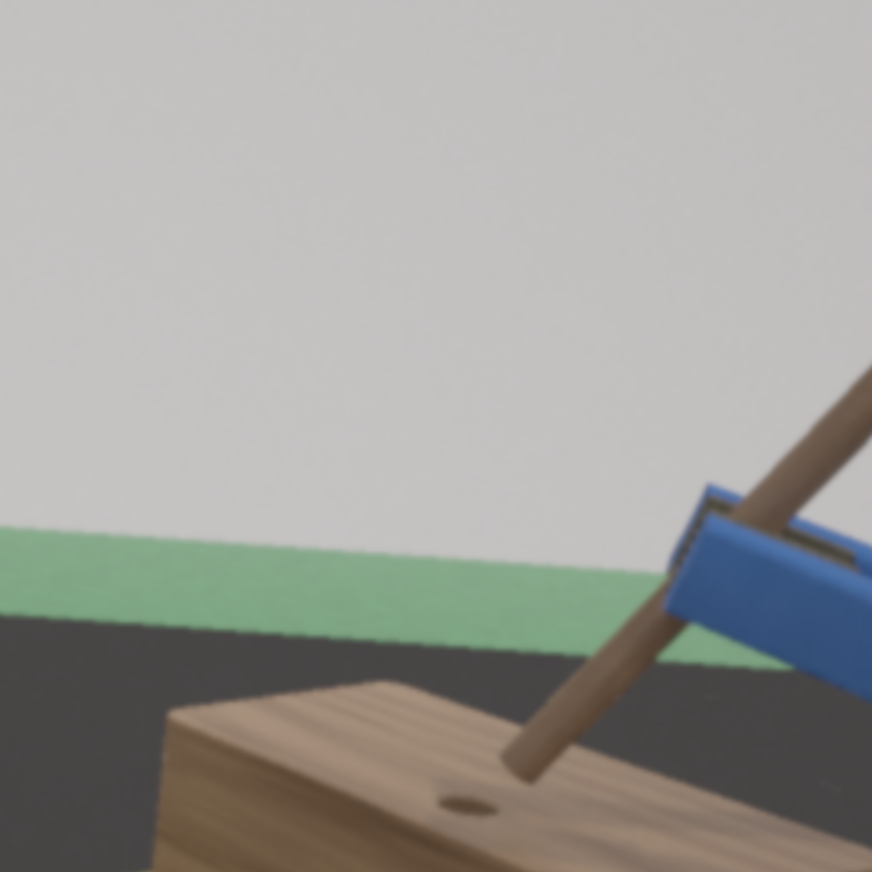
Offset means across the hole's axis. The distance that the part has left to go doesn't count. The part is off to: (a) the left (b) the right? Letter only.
b
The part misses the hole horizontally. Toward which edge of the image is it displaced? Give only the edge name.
right
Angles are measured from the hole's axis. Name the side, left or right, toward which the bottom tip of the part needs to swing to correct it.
right
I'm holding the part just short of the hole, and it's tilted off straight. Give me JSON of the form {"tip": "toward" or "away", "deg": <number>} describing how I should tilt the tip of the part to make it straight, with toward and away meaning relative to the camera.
{"tip": "toward", "deg": 6}
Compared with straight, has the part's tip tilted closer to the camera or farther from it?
Farther from the camera.
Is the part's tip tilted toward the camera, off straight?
No.
